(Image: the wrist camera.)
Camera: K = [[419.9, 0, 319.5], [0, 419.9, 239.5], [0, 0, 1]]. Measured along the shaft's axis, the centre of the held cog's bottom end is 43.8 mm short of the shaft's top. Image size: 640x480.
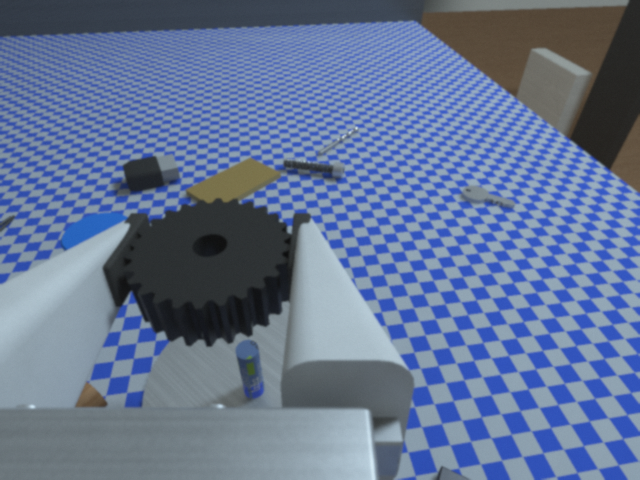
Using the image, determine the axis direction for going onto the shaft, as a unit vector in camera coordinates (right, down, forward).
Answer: [0.00, 0.76, 0.65]

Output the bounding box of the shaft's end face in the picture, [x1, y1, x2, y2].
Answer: [235, 339, 258, 359]

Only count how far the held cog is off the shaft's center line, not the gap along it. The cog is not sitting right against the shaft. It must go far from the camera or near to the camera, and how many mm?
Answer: Far from the camera, by 1.4 mm.

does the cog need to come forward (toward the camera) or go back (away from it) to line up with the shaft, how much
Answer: back, 1.4 mm

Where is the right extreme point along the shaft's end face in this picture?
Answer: (258, 346)

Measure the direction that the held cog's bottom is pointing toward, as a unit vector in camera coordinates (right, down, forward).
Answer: [0.00, 0.76, 0.65]

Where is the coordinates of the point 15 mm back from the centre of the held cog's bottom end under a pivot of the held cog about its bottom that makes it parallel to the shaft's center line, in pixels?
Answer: (211, 251)

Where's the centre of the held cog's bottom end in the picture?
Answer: (218, 283)

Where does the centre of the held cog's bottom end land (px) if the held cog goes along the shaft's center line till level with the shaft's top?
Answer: (234, 355)

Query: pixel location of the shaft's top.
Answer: (247, 349)

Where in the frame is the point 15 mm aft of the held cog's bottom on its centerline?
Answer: (211, 251)

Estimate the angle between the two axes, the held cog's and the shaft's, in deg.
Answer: 0.0 deg

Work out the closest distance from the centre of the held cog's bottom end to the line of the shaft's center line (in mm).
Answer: 5.7 mm
